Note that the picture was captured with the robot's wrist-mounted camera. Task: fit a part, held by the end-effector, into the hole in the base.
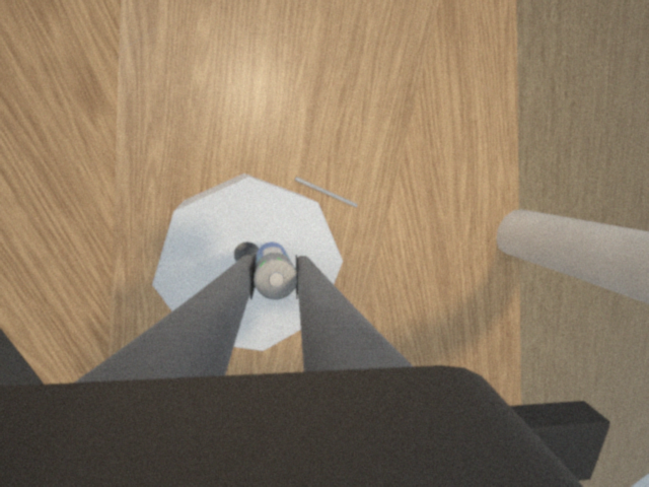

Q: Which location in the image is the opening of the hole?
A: (247, 254)

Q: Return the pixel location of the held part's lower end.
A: (271, 255)

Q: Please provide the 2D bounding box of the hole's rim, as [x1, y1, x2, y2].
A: [233, 241, 260, 266]

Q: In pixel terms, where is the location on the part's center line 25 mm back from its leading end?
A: (273, 262)

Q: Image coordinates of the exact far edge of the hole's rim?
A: (251, 265)

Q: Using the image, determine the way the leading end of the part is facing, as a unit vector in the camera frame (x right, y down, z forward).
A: [-0.21, -0.11, 0.97]

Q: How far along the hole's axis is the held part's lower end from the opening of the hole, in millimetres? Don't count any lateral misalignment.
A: 37.2 mm

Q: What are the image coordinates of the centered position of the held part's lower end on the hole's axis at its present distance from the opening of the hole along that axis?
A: (251, 271)

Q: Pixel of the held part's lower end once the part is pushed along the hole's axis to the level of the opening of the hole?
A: (264, 240)

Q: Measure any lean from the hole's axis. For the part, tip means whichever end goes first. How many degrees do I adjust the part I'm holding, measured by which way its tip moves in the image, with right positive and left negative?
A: -4°

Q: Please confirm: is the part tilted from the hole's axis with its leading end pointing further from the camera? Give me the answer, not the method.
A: Yes

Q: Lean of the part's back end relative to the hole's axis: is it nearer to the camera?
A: Yes

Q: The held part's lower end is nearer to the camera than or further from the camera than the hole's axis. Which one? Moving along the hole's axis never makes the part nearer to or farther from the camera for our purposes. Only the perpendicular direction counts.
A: Nearer

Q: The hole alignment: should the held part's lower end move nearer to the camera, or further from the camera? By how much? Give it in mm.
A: Further, 5.5 mm
